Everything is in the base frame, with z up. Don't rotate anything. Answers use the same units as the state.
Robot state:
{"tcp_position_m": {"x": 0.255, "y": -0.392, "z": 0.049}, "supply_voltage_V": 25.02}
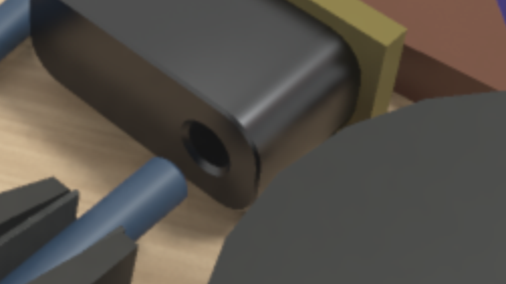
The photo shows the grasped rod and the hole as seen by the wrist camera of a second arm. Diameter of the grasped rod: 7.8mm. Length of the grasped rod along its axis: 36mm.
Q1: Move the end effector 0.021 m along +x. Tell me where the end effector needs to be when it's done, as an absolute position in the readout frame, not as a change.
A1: {"x": 0.276, "y": -0.392, "z": 0.049}
